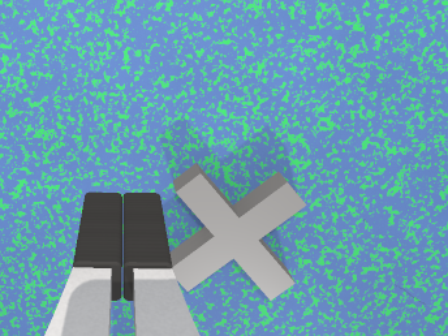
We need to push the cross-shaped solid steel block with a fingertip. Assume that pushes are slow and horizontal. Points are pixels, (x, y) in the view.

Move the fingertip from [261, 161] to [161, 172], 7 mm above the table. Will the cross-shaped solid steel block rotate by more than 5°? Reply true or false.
true
